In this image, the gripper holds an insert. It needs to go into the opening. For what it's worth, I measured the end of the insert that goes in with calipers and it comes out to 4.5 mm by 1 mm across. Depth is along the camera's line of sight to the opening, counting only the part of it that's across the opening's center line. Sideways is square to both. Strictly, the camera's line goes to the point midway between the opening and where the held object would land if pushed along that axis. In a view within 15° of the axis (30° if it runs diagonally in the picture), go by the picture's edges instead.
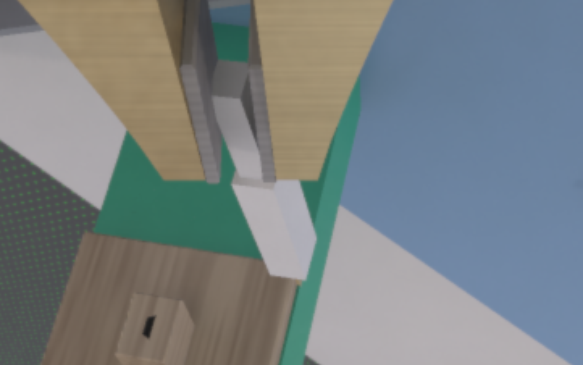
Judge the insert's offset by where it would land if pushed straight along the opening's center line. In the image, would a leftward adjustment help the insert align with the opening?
Yes

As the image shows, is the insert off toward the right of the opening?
Yes

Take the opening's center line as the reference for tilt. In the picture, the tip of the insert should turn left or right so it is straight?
left

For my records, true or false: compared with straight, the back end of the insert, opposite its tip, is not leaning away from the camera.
False
